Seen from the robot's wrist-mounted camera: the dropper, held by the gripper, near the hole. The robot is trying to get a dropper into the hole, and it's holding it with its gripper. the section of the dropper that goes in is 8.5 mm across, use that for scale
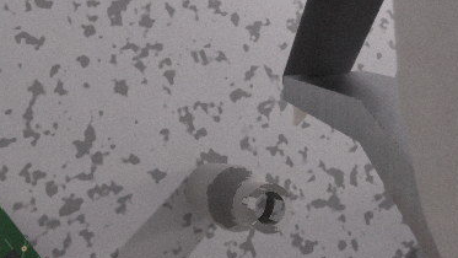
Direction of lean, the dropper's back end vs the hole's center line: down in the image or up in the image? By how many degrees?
up, 27°
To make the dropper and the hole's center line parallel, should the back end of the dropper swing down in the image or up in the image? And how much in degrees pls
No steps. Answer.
down, 27°
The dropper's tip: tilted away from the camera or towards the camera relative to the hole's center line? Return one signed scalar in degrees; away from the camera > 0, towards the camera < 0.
8
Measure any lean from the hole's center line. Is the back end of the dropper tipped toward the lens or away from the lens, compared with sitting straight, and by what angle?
Toward the lens, 8°
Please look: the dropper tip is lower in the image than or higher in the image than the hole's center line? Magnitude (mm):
higher, 22.6 mm
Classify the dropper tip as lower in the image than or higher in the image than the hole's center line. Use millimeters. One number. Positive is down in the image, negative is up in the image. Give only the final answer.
-22.6
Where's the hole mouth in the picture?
[270, 208]
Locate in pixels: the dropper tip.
[295, 123]
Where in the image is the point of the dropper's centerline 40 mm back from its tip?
[335, 23]
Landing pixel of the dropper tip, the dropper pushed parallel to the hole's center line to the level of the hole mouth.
[274, 126]
